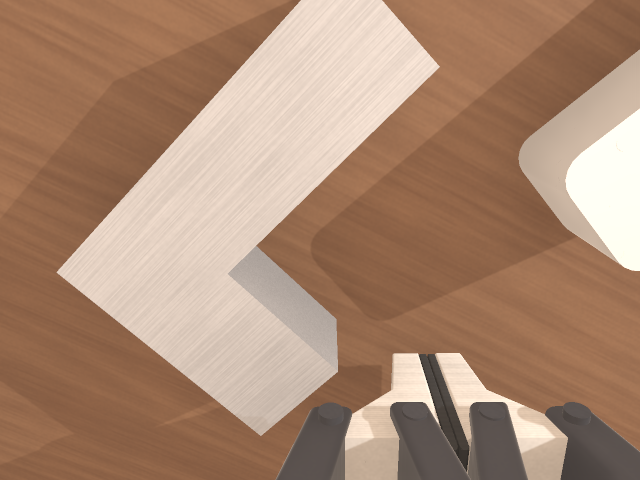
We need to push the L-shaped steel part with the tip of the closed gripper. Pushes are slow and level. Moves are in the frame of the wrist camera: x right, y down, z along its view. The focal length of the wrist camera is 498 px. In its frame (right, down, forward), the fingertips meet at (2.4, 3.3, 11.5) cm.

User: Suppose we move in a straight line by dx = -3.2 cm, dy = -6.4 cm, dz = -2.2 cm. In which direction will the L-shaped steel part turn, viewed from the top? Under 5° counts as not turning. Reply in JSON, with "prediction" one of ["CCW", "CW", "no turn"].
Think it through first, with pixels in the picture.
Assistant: The push goes from (424, 381) to (277, 70).
In the picture, it goes mostly up.
The center of mass is at (246, 217). Projected to the push's height, it's at (248, 213).
The push's line passes right of the center of mass.
Pushing up, right of the center of mass, turns it counterclockwise.
Answer: {"prediction": "CCW"}
